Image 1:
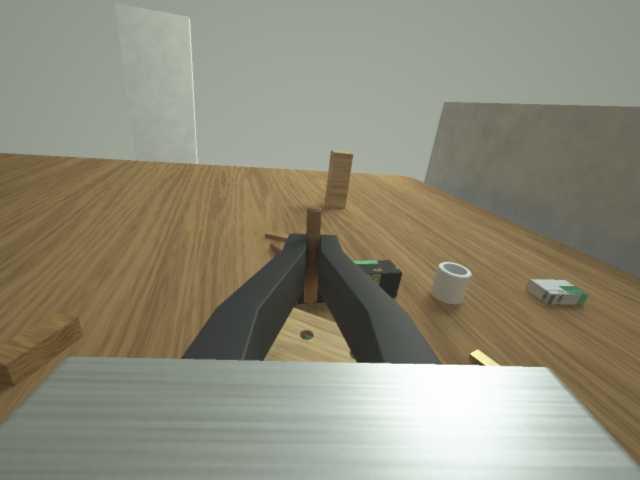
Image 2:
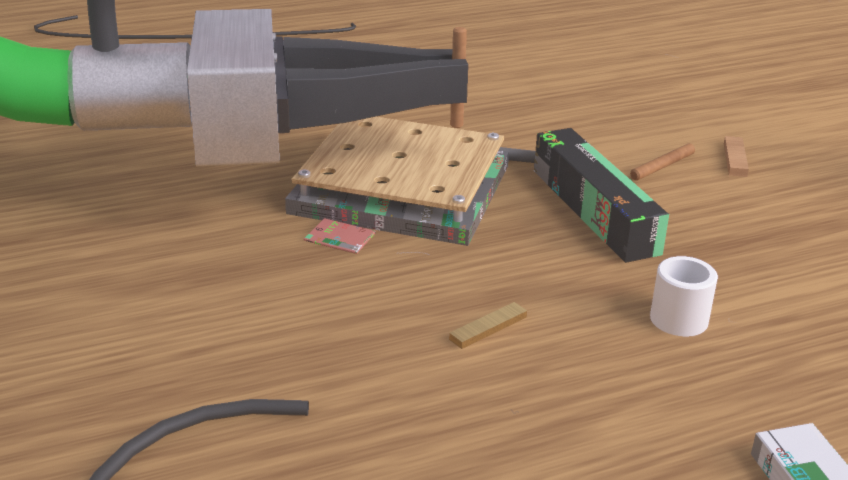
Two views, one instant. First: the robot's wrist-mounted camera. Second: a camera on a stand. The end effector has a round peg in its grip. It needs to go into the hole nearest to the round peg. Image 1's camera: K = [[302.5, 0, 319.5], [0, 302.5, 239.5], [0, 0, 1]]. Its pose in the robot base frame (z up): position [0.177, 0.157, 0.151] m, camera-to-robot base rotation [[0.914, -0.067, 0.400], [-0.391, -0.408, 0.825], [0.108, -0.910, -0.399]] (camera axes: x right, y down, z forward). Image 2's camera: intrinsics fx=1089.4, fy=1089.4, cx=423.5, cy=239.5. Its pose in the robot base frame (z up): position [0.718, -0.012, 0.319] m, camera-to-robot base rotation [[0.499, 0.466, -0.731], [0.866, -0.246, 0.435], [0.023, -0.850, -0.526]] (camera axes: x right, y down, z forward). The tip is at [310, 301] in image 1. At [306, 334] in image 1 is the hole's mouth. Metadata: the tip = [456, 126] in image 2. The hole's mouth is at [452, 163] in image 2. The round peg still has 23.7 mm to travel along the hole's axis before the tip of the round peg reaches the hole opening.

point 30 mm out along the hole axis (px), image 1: [311, 293]
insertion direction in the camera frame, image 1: [-0.11, 0.91, 0.40]
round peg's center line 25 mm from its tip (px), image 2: [458, 85]
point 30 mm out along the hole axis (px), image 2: [454, 116]
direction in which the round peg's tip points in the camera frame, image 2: [-0.02, 0.88, 0.48]
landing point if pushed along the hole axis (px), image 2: [455, 163]
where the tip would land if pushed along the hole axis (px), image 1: [306, 332]

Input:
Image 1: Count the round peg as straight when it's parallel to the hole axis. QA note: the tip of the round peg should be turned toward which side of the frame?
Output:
Left

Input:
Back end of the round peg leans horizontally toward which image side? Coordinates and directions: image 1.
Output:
Left
